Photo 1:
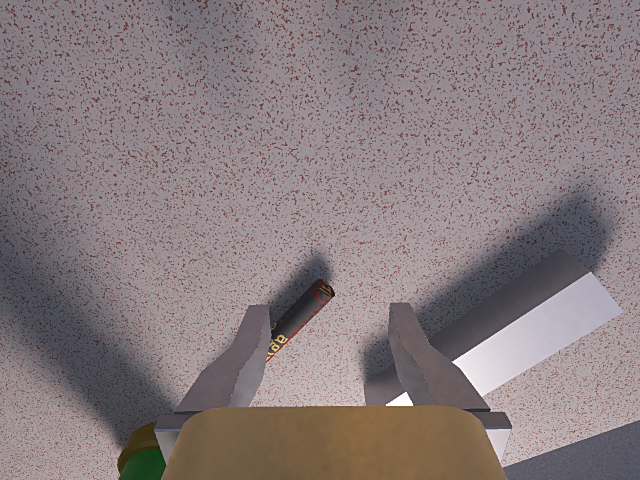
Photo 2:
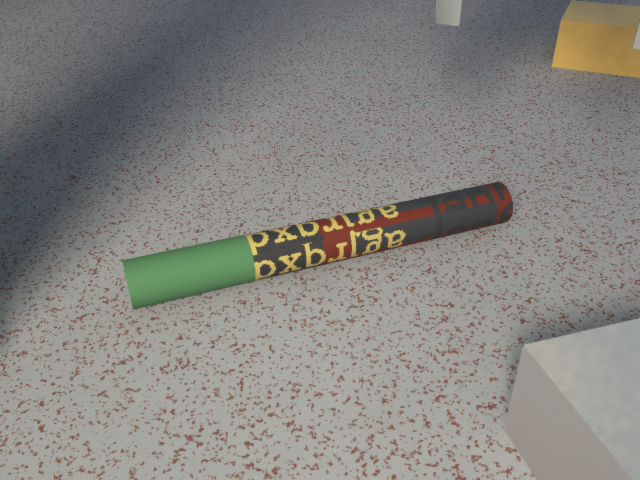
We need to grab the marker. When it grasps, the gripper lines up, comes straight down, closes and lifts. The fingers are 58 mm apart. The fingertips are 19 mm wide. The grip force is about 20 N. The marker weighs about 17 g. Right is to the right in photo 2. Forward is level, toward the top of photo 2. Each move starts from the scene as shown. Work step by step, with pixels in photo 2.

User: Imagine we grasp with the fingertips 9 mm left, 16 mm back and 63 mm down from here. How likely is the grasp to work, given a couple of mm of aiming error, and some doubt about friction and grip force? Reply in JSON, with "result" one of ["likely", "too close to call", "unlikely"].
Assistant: Open fingertips: [434, 187] and [582, 222]
Their height above the table: 6 mm
Way in: clear.
The fingers overlap it by 11 mm from their tips.
They meet a corner or a slope.
That's too steep for friction to hold.
Answer: {"result": "unlikely"}

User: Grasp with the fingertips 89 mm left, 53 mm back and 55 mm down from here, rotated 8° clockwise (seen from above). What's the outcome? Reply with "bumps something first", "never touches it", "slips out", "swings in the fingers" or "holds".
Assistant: Open fingertips: [231, 218] and [368, 275]
Their height above the table: 13 mm
Way in: clear.
The fingers overlap it by 3 mm from their tips.
They meet a corner or a slope.
That's too steep for friction to hold.
Answer: slips out
